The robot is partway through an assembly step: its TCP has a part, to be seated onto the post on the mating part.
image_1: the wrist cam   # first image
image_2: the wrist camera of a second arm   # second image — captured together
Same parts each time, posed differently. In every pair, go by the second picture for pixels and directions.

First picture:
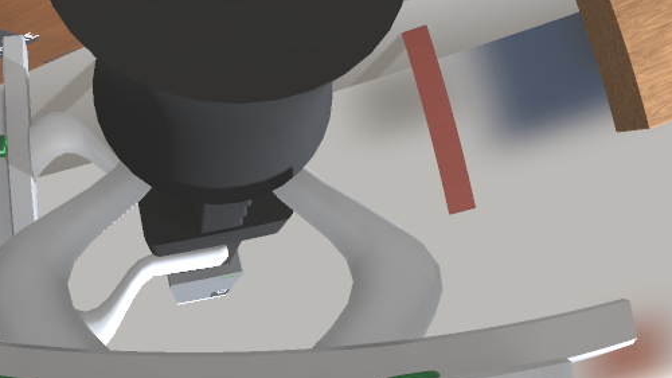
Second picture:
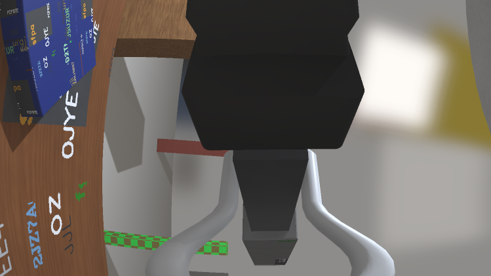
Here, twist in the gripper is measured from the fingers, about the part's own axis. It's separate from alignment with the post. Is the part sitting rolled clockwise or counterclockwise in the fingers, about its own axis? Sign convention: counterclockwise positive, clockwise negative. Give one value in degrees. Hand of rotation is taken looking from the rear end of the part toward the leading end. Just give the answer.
11.2
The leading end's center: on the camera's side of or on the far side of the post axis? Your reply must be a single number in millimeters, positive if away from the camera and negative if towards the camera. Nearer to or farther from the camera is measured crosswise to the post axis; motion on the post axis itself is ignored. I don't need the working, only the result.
0.0
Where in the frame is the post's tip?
(270, 128)
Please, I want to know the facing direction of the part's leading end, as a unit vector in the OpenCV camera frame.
[0.00, 0.46, 0.89]

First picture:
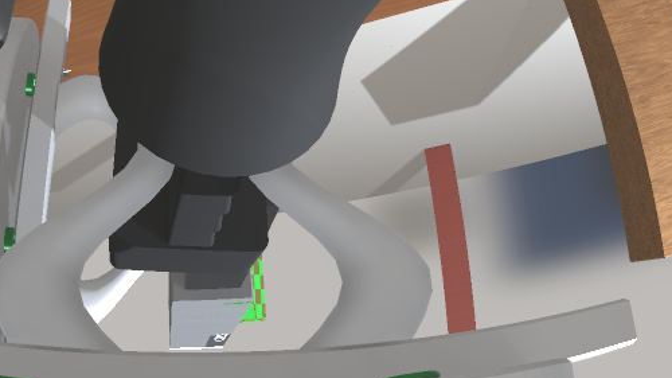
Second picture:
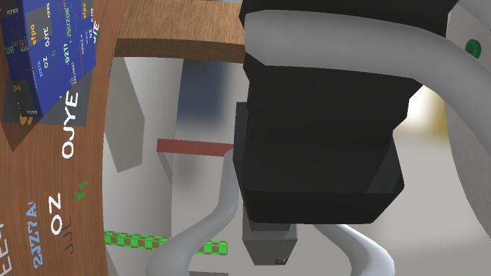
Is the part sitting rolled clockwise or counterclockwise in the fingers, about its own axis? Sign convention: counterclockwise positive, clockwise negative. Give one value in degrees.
0.0
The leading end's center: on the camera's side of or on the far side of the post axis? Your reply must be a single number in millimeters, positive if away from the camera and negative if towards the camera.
-9.4
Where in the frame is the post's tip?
(270, 128)
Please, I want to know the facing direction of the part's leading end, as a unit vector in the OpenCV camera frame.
[0.00, 0.53, 0.85]

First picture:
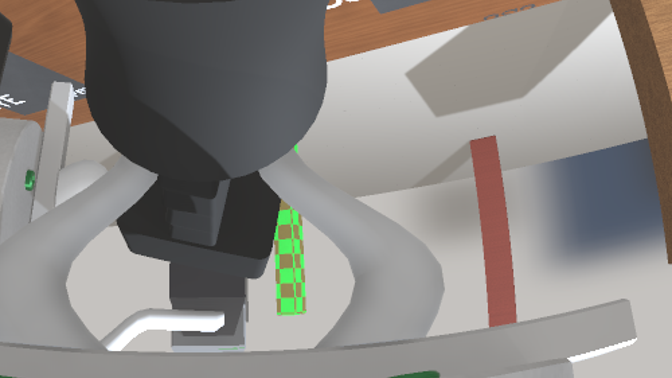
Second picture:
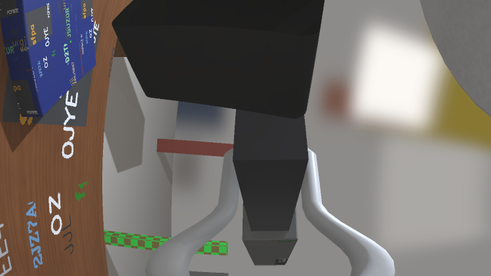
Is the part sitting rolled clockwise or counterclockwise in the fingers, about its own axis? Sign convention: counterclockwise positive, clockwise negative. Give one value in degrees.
-13.0
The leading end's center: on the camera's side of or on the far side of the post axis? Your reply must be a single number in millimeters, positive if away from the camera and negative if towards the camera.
0.7
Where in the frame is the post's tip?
(270, 128)
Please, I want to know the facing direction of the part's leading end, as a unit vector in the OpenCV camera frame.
[0.00, 0.46, 0.89]

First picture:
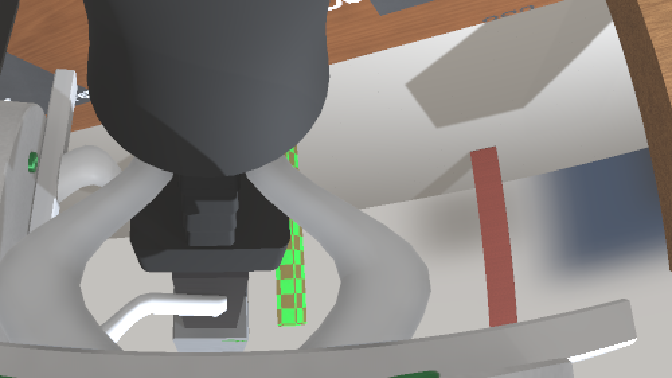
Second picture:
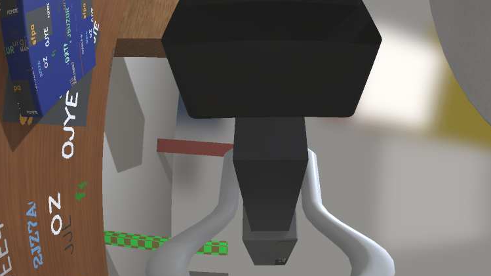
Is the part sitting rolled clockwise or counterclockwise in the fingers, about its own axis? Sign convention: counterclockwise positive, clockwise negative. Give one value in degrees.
0.0
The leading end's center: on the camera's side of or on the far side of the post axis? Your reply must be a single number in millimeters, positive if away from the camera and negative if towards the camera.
0.0
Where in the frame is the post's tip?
(270, 128)
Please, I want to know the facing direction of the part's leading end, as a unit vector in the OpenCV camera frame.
[0.00, 0.46, 0.89]

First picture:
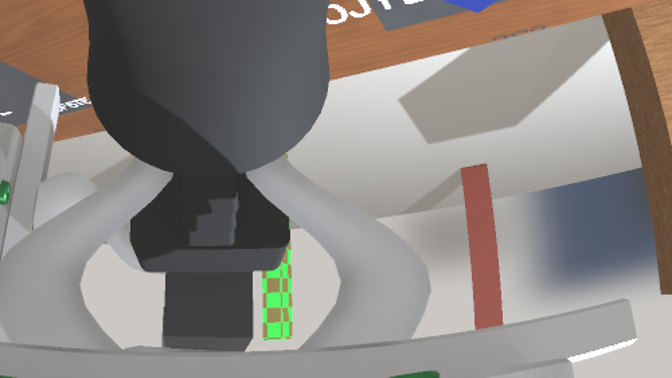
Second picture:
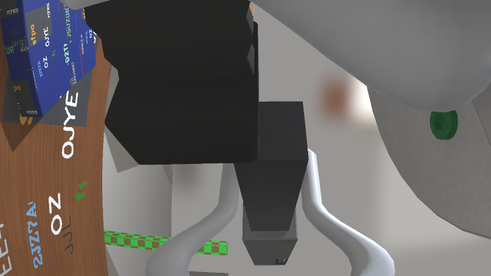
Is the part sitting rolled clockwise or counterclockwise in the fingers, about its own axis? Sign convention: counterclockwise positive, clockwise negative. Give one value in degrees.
0.0
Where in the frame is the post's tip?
(270, 128)
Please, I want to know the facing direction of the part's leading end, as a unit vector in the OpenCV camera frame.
[-0.02, 0.43, 0.90]
